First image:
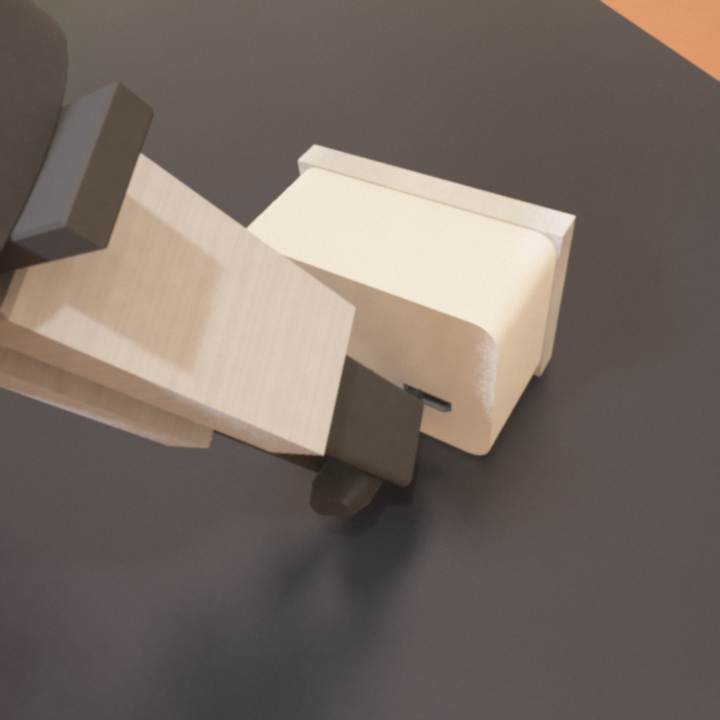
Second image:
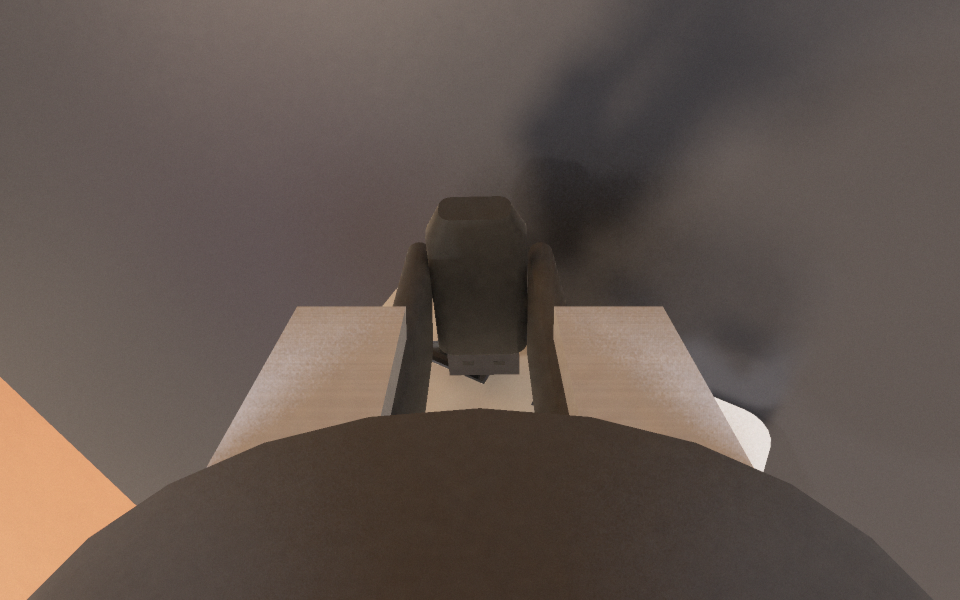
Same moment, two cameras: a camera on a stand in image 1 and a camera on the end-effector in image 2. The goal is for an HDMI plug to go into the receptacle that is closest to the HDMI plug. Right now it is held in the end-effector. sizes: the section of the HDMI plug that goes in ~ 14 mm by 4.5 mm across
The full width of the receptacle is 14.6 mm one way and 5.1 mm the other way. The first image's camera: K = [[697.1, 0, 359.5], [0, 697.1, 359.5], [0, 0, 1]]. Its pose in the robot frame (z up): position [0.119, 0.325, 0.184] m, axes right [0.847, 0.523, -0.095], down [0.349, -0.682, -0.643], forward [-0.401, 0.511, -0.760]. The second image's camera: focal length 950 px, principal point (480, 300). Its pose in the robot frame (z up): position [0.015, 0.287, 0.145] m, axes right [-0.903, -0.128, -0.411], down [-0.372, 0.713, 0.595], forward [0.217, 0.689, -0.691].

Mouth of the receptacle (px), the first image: (427, 399)
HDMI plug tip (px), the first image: (403, 395)
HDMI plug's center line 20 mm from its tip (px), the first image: (373, 440)
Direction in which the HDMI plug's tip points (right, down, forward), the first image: [0.44, -0.58, 0.68]
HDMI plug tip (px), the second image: (484, 366)
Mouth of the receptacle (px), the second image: (455, 359)
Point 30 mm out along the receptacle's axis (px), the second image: (473, 250)
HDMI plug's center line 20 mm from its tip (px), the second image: (480, 304)
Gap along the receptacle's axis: 0.003 m
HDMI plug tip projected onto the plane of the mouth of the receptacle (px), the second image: (483, 374)
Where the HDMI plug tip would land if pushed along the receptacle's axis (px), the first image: (407, 389)

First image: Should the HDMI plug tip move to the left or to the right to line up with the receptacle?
Right

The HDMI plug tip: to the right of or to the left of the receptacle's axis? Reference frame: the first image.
Left

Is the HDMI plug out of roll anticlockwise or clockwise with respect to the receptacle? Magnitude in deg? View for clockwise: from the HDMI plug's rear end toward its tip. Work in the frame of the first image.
24° anticlockwise

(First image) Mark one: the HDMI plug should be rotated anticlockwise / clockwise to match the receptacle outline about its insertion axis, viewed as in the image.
clockwise

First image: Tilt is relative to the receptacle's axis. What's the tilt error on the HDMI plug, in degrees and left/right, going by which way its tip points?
2° left

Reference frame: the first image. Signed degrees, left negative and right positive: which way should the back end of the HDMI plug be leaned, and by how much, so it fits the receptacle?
-2°

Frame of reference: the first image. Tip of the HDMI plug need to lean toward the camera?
Yes
